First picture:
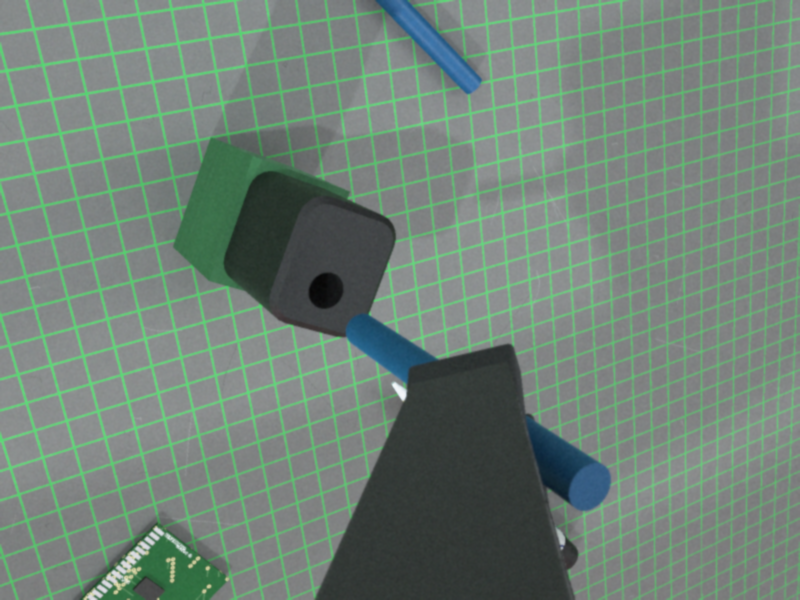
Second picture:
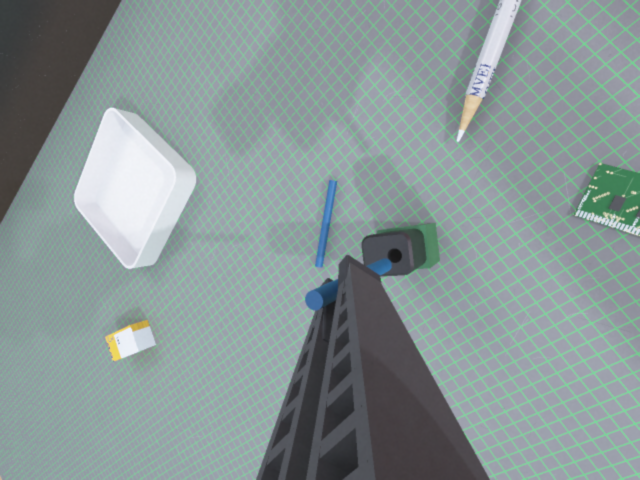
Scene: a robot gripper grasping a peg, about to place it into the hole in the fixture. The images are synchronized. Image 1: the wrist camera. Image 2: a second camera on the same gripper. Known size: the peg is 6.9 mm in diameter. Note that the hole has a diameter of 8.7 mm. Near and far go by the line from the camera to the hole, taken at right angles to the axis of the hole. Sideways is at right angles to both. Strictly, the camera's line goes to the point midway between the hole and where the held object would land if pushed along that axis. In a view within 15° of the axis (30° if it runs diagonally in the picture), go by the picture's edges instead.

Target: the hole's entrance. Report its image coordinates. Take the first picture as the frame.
[326, 290]

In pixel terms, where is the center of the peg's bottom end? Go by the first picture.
[361, 329]

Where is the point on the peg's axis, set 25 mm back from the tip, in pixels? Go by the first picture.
[417, 368]

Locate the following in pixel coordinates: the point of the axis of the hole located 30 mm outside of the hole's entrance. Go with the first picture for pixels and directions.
[383, 330]

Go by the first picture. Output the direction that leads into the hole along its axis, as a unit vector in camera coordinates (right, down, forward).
[-0.45, -0.27, 0.85]

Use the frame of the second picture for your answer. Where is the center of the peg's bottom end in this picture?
[385, 265]

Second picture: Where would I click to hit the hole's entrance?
[394, 255]

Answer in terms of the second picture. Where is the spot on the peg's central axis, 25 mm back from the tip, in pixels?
[367, 273]

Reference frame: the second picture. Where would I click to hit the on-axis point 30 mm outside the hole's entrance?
[378, 262]

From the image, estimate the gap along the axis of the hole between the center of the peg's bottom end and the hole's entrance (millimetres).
25

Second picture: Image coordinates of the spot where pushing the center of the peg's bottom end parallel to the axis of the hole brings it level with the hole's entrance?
[398, 258]

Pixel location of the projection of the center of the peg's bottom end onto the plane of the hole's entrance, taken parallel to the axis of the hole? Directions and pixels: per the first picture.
[315, 296]

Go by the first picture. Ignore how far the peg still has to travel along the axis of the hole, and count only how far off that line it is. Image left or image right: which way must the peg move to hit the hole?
Image right

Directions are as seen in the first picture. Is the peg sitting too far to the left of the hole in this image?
Yes

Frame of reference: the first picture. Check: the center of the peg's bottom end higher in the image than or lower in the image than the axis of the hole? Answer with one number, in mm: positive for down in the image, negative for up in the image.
1

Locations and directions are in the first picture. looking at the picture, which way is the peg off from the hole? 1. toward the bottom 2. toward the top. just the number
1

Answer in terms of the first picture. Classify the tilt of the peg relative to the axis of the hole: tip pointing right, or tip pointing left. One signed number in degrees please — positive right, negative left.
1

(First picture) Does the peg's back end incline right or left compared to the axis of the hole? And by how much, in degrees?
1° left

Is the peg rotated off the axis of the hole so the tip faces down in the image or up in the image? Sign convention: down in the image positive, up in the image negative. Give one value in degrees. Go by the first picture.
2
